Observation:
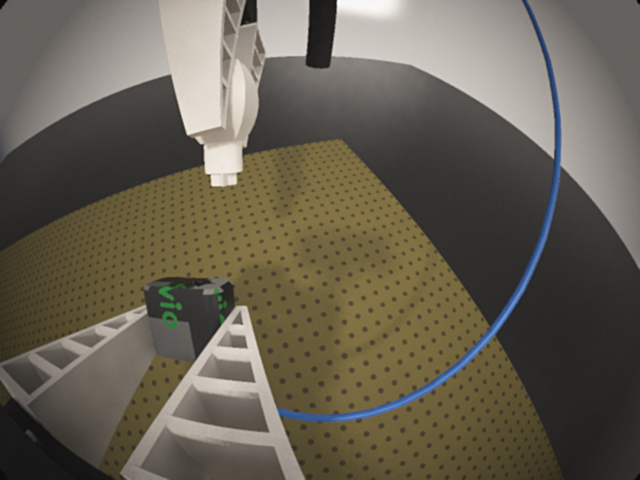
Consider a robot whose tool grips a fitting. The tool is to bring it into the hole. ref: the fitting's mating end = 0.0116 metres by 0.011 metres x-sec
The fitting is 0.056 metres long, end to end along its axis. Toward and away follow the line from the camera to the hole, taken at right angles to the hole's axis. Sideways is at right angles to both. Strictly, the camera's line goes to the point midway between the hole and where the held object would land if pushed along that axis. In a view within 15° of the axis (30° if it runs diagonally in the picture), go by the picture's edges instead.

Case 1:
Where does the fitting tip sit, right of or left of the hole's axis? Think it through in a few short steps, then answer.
Tip at (224, 184), hole at (200, 282)
Gap along the axis ≈ 40.2 mm
Pushed straight in, it lands at (226, 272)
Its miss has a component of 26.4 px right
Scale that way ≈ 2.31 px/mm
Offset = 26.4 / 2.31 = 11.4 mm
So: Right

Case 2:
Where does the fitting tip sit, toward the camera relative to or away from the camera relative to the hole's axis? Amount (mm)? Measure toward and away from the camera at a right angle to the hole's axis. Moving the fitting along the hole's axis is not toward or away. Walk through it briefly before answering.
Tip at (224, 184), hole at (200, 282)
Gap along the axis ≈ 40.2 mm
Pushed straight in, it lands at (226, 272)
Its miss has a component of 9.0 px away from the camera
Scale that way ≈ 0.46 px/mm
Offset = 9.0 / 0.46 = 19.6 mm
So: Away, 19.6 mm

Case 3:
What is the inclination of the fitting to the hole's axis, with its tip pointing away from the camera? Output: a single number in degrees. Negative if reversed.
+19

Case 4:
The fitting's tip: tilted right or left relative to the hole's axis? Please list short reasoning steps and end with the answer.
Tip at (224, 184)
20 mm back along its center line: (222, 140)
If it were straight, that would be at (226, 143)
The difference has a component of 4.1 px left
At about 2.13 px/mm, that's 4.1 / 2.13 = 1.9 mm
Its back end leans asin(1.9 / 20) = 5° that way, so its tip points right
So: Right

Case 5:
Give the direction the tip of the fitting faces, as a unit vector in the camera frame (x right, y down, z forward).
[-0.04, 0.92, 0.39]

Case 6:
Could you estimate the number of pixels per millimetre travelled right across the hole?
2.5

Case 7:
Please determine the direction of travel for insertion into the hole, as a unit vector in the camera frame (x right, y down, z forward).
[0.02, 1.00, 0.06]
